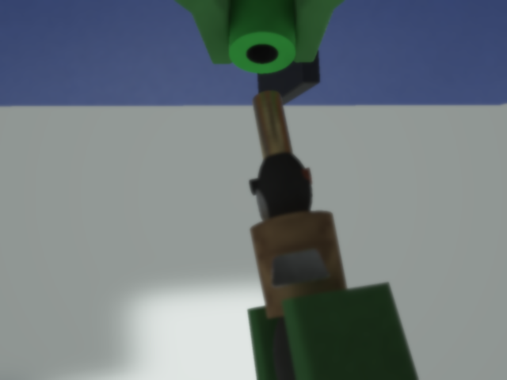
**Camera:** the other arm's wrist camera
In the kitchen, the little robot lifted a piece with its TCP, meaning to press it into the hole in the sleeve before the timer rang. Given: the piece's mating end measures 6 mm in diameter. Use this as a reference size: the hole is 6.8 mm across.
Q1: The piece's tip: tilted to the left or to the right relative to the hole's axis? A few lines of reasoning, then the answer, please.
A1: Tip at [266, 97]
30 mm back along its center line: [295, 242]
If it were straight, that would be at [266, 243]
The difference has a component of 28.5 px to the right
At about 5.48 px/mm, that's 28.5 / 5.48 = 5.2 mm
Its back end leans asin(5.2 / 30) = 10° that way, so its tip points to the left
So: Left
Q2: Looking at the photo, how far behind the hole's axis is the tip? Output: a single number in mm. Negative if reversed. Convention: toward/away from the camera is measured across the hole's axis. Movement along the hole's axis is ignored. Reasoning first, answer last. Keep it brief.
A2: Tip at [266, 97], hole at [262, 54]
Gap along the axis ≈ 12.0 mm
Pushed straight in, it lands at [266, 48]
Its miss has a component of 6.1 px toward the viewer
Scale that way ≈ 2.93 px/mm
Offset = 6.1 / 2.93 = 2.1 mm
So: -2.1
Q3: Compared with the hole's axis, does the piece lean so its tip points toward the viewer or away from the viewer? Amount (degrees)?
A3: Toward, 3°
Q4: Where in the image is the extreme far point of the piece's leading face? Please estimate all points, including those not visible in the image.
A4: [266, 104]
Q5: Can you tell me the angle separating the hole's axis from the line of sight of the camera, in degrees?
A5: 54°
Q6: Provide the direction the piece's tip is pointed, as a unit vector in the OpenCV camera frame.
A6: [-0.17, -0.95, 0.27]
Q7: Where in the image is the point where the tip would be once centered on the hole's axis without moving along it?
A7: [262, 103]
